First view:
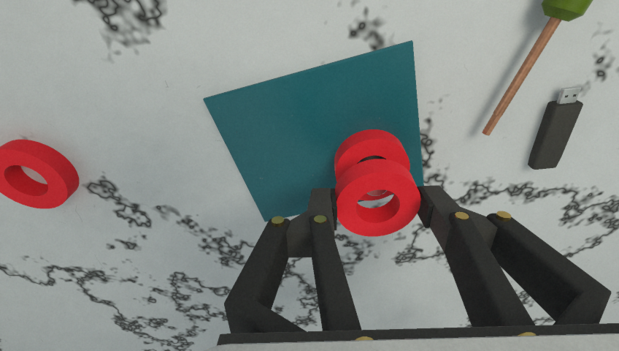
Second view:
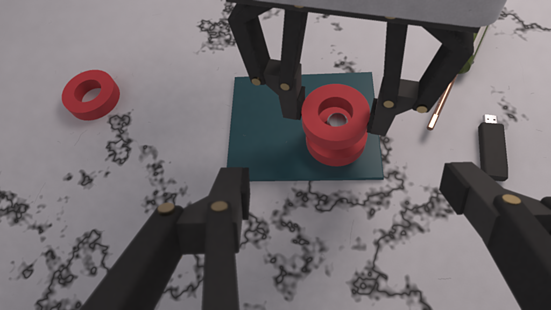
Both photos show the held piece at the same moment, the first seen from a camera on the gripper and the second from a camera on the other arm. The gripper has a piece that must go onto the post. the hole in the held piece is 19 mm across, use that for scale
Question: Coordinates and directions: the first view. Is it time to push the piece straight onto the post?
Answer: Yes. It's lined up and straight, so push it straight on.
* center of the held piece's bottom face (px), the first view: (373, 192)
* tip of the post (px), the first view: (376, 187)
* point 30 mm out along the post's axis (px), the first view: (390, 235)
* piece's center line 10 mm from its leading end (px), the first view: (377, 206)
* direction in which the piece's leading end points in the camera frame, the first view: [-0.02, -0.59, 0.81]
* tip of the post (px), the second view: (337, 120)
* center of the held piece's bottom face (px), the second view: (334, 121)
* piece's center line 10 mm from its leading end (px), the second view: (335, 111)
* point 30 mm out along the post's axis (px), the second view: (340, 88)
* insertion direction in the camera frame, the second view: [0.09, 0.45, 0.89]
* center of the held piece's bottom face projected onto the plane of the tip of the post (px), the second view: (334, 122)
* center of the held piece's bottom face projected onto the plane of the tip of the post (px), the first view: (373, 190)
